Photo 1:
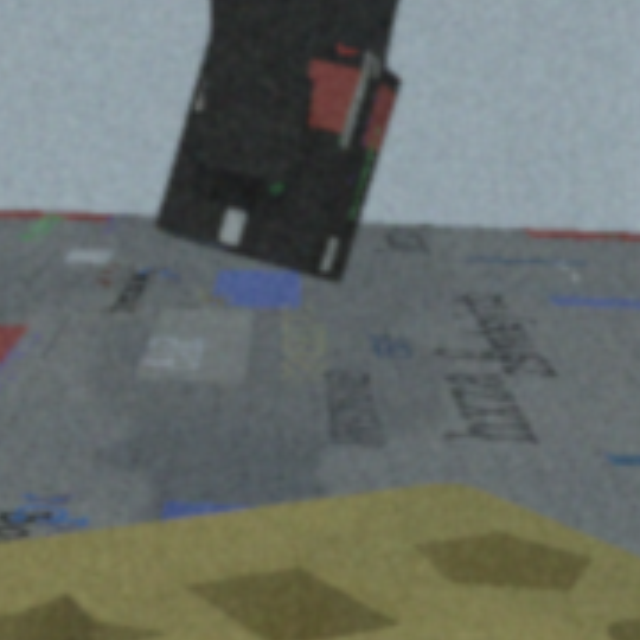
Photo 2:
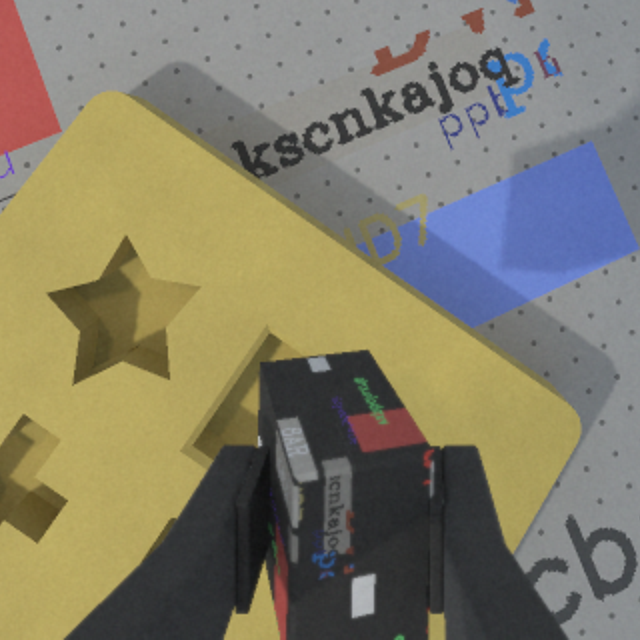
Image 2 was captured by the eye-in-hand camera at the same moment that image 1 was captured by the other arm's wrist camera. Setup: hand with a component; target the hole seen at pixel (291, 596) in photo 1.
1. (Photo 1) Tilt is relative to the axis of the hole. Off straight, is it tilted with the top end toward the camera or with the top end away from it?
Top away

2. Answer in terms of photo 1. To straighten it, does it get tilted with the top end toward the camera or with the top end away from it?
Top toward

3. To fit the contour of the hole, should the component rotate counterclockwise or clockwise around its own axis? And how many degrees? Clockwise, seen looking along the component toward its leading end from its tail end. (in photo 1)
35° clockwise

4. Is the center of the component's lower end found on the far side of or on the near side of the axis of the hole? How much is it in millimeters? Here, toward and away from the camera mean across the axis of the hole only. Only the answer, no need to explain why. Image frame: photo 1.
18.5 mm to the far side

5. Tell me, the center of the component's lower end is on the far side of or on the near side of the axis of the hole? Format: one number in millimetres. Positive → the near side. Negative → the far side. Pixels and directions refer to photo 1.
-18.5

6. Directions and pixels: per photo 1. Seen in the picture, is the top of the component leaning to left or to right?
right
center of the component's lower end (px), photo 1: [248, 258]
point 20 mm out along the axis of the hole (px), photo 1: [296, 489]
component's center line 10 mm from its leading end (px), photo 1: [263, 205]
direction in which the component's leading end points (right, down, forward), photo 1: [-0.28, 0.96, 0.09]
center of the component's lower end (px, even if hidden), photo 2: [312, 428]
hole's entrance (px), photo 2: [271, 418]
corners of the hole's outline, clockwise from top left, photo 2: [269, 333], [348, 389], [272, 505], [190, 448]
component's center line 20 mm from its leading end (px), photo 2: [335, 488]
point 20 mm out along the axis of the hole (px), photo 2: [263, 447]
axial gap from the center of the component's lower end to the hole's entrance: 57.7 mm
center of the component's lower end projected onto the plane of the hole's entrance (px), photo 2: [320, 351]
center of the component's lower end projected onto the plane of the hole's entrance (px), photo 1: [235, 559]

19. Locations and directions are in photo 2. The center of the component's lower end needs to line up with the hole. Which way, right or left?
left

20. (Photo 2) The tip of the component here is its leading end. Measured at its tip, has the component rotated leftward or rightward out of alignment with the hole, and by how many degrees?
Leftward, 15°

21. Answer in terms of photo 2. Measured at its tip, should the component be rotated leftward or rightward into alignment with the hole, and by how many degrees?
Rightward, 15°
